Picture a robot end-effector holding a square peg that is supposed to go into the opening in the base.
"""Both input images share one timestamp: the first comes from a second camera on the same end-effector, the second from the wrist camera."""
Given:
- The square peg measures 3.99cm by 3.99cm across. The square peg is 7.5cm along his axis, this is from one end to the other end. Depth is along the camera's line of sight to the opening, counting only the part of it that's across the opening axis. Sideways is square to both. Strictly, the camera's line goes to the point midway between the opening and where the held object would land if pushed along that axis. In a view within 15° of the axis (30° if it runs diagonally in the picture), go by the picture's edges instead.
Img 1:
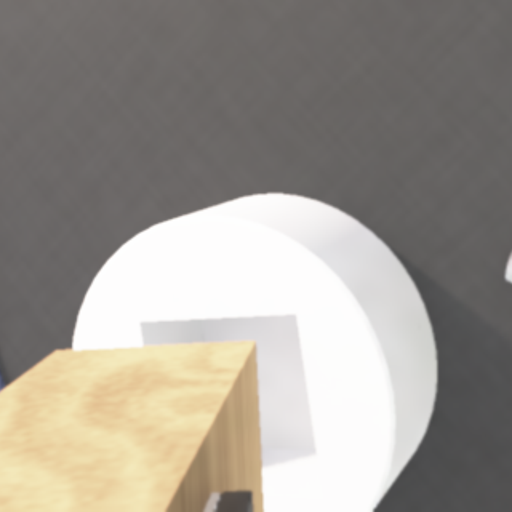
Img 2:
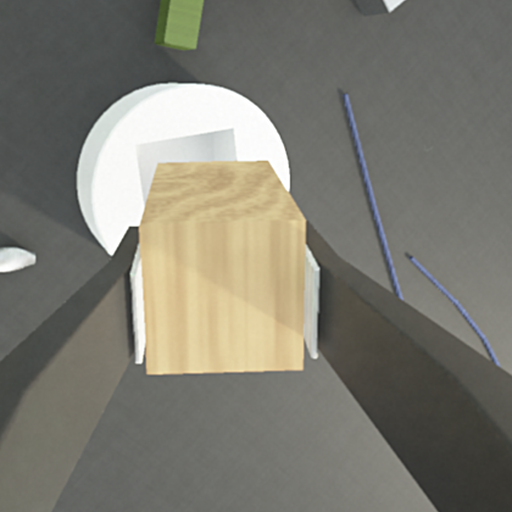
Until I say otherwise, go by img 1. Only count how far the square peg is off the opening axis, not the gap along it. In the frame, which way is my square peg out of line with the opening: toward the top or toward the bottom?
top
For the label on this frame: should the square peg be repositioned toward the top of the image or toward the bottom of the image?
Bottom
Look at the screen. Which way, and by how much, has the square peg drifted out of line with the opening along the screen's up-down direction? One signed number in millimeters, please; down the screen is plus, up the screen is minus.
-2 mm
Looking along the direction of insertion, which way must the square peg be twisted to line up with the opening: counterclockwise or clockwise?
counterclockwise
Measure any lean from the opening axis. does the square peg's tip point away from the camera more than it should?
yes
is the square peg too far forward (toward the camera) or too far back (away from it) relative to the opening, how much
too far forward, 5 mm
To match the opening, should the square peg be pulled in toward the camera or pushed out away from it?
Pushed out
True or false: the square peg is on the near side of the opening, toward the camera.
True
